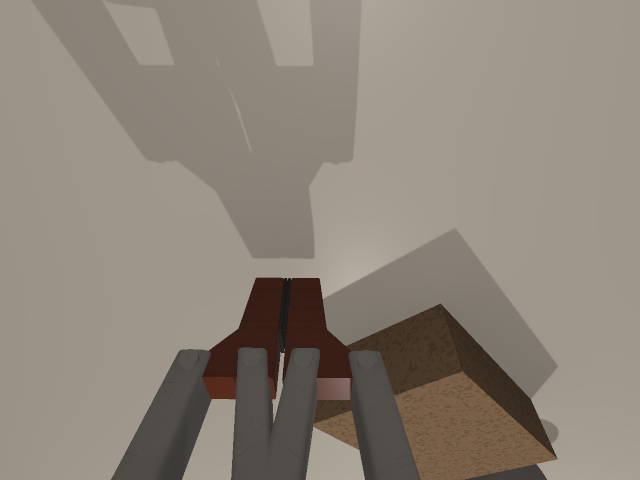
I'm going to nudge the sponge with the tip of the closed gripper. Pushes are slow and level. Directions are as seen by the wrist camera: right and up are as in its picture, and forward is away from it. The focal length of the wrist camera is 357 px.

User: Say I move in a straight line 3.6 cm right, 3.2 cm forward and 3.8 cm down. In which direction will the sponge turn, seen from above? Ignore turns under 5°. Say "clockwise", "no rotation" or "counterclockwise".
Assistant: no rotation
